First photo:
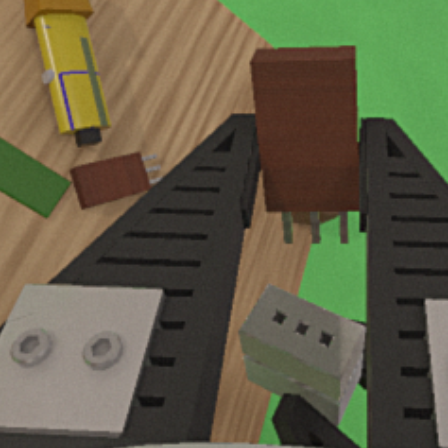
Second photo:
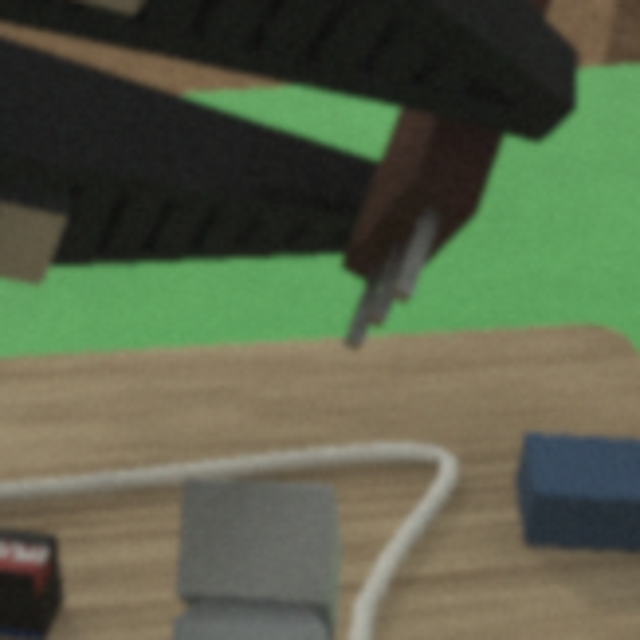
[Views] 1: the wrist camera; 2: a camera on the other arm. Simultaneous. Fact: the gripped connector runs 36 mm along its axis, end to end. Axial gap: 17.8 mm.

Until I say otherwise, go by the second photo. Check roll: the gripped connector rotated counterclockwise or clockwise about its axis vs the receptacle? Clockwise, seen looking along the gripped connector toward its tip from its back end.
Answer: Counterclockwise

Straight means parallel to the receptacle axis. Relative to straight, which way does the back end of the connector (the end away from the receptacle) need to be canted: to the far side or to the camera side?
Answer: Camera side

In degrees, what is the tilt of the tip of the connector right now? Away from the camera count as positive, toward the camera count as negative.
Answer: -10°

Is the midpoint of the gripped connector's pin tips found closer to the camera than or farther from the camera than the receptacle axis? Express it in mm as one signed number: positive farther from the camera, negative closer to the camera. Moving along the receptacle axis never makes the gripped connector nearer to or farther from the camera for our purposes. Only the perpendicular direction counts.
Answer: 0.2

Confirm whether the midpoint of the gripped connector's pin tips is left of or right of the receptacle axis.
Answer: Right

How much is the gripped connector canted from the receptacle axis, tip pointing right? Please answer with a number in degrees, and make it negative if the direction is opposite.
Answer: -15

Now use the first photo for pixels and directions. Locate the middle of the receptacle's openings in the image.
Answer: (302, 328)

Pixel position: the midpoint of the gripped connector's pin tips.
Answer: (316, 241)

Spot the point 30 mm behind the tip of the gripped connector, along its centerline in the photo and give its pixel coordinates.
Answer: (306, 88)

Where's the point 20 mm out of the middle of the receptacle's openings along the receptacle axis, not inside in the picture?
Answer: (299, 269)

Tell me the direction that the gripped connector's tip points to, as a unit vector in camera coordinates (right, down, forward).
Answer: [0.05, 0.91, 0.41]

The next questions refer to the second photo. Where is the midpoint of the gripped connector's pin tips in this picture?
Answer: (375, 321)

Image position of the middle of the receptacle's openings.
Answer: (271, 514)

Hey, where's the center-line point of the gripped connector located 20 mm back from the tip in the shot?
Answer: (441, 139)

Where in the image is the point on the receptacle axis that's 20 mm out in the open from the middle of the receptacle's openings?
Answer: (286, 290)

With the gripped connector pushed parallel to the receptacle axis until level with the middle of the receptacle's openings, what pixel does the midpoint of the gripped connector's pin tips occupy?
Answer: (363, 520)

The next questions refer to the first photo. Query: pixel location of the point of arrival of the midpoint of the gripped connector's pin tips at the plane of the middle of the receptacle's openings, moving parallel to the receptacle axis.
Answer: (317, 293)
